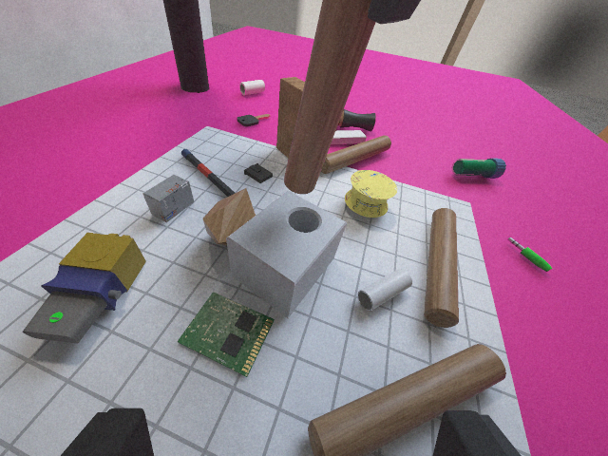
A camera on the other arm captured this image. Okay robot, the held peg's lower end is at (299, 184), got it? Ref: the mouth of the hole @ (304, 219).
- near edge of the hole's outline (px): (302, 230)
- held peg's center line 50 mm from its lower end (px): (322, 103)
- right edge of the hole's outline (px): (319, 221)
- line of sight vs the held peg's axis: 45.9°
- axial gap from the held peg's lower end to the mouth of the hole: 19.7 mm
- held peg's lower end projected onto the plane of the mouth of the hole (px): (295, 208)
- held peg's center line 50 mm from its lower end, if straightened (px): (312, 95)
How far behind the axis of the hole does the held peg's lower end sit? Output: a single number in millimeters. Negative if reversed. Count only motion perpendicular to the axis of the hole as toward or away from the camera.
8.6
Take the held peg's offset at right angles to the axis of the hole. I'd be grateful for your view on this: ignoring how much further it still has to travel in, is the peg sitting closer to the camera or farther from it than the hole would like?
farther
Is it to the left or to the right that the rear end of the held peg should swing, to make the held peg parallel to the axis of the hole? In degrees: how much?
left, 6.0°
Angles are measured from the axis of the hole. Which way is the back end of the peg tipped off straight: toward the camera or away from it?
The back end is tipped toward the camera.
